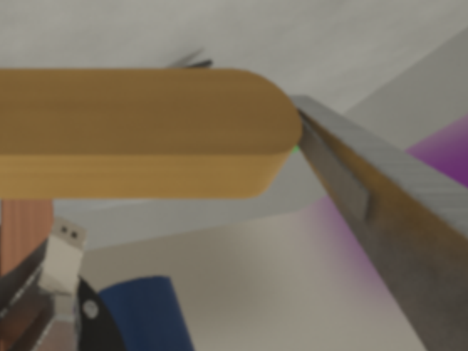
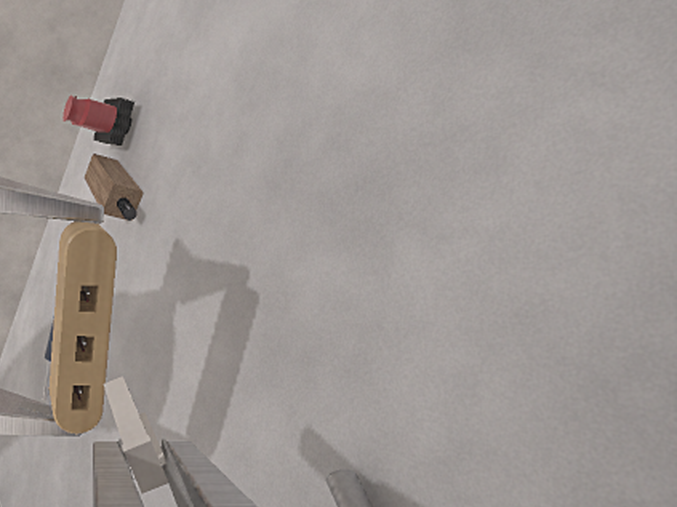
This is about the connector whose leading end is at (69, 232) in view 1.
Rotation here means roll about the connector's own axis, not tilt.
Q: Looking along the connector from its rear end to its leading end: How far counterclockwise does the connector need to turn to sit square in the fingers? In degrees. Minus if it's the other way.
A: -24

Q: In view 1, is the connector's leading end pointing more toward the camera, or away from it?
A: toward
